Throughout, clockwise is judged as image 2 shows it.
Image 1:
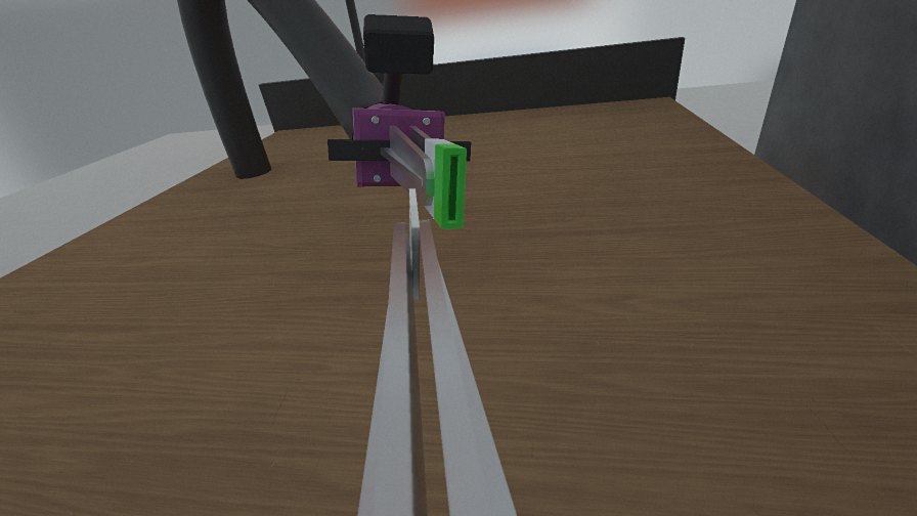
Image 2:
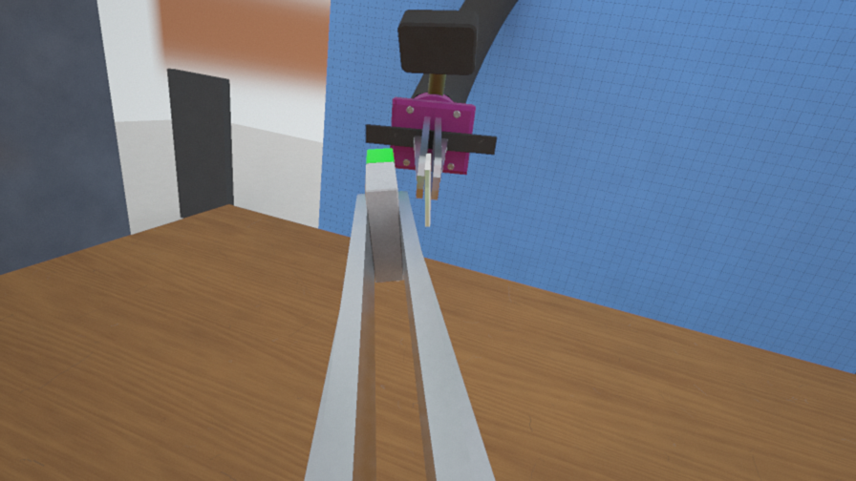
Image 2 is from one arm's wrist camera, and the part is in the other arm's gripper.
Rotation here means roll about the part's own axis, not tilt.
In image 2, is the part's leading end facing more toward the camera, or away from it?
toward
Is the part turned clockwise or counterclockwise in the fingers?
counterclockwise
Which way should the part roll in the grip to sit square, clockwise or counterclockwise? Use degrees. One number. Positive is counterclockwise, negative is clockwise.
-5
